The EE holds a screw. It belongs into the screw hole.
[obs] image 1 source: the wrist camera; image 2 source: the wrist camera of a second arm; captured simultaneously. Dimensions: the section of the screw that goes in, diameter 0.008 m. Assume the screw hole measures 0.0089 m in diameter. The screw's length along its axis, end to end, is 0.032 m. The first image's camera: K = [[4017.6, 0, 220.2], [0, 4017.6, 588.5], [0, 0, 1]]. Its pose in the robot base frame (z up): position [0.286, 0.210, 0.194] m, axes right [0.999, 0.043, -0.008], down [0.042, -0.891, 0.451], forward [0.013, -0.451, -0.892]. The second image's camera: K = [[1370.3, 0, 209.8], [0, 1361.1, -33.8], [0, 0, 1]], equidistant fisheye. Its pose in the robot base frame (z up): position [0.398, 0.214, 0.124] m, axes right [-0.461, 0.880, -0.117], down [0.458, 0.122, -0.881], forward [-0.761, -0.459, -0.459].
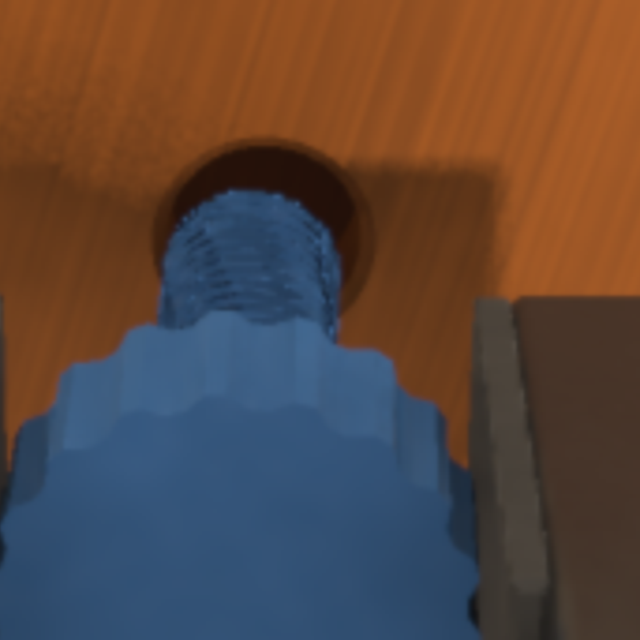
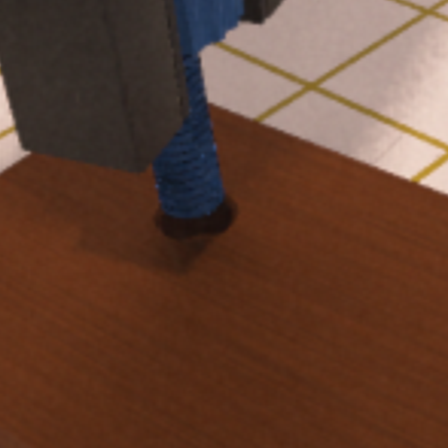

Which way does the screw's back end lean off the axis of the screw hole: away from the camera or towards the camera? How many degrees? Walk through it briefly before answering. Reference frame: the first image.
If it were straight, the screw would be seen about 22° from end-on
It's seen about 25° from end-on
Its back end leans 25 - 22 = 3° away from the camera, so its tip points towards the camera
Answer: Away, 3°

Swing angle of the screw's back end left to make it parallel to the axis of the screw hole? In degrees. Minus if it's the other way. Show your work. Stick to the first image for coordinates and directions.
Tip at [251, 266]
30 mm back along its center line: [233, 595]
If it were straight, that would be at [250, 563]
The difference has a component of 17.6 px left
At about 25.96 px/mm, that's 17.6 / 25.96 = 0.7 mm
Its back end leans asin(0.7 / 30) = 1° that way, so its tip points right
Answer: -1

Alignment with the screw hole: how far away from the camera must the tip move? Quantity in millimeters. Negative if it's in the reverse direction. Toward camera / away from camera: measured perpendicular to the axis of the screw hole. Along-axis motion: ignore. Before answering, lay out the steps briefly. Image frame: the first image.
The first image: tip at [251, 266], screw hole at [263, 242]
The second image: tip at [192, 200], screw hole at [196, 214]
Let g be the gap along the axis, d the offset away from the first image's camera, and s the offset to the right in the first image
s ≈ -0.6 mm
In the first image it looks 1.1 mm out along the axis: 0.37 g + 0.93 d = 1.1
In the second image it looks 1.7 mm out along the axis: 0.79 g + 0.31 d - 0.52 s = 1.7
Solving: g = 1.5 mm, d = 0.6 mm
Answer: -0.6

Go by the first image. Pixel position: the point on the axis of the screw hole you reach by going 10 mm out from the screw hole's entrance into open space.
[264, 329]

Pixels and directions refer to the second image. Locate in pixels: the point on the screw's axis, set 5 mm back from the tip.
[185, 166]

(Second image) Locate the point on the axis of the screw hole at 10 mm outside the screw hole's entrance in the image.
[185, 147]

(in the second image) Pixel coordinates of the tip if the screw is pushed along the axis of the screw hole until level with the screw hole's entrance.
[194, 210]

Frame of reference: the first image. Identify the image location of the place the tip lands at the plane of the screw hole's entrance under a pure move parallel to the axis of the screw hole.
[251, 254]
